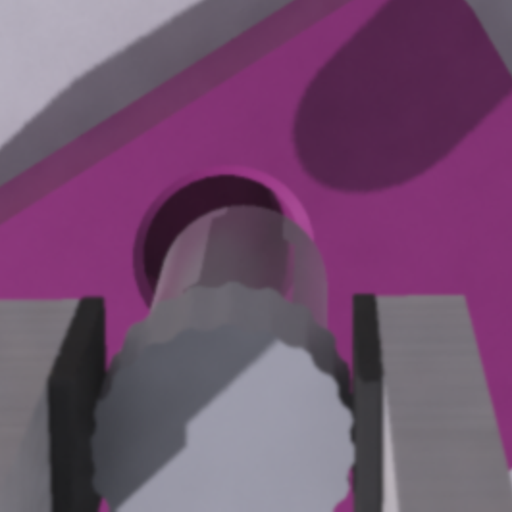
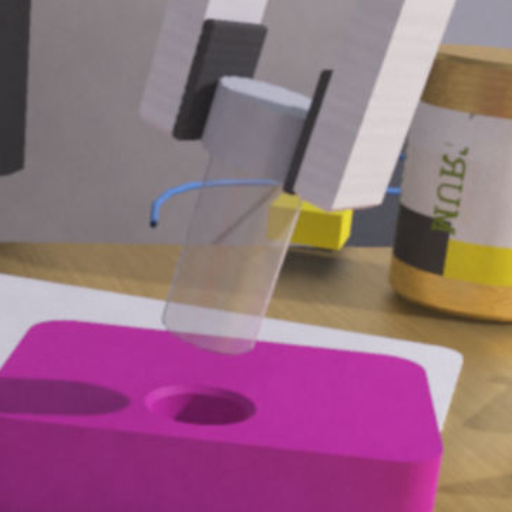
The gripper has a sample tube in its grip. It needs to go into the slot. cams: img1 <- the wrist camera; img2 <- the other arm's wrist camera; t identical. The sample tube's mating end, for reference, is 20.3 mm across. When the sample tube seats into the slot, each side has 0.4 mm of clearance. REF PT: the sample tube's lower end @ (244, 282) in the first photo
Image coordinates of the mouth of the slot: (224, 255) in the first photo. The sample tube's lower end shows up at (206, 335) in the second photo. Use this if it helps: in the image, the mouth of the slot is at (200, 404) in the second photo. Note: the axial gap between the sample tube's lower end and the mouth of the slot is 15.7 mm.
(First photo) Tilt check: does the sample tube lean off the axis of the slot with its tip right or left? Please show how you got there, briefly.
Tip at (244, 282)
50 mm back along its center line: (223, 446)
If it were straight, that would be at (329, 406)
The difference has a component of 105.0 px left
At about 10.3 px/mm, that's 105.0 / 10.3 = 10.2 mm
Its tail end leans asin(10.2 / 50) = 12° that way, so its tip points right
So: right
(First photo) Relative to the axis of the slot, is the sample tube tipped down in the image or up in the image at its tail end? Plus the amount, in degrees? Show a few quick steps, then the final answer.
Tip at (244, 282)
50 mm back along its center line: (223, 446)
If it were straight, that would be at (329, 406)
The difference has a component of 34.6 px down in the image
At about 10.02 px/mm, that's 34.6 / 10.02 = 3.5 mm
Its tail end leans asin(3.5 / 50) = 4° that way, so its tip points up in the image
So: down, 4 degrees
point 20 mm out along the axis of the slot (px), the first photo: (250, 291)
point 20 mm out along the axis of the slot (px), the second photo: (208, 315)
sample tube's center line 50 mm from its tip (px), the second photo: (280, 105)
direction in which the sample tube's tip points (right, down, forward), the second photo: [-0.30, 0.86, 0.42]
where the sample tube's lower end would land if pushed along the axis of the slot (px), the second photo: (200, 404)
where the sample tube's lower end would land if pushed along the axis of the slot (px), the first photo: (224, 254)
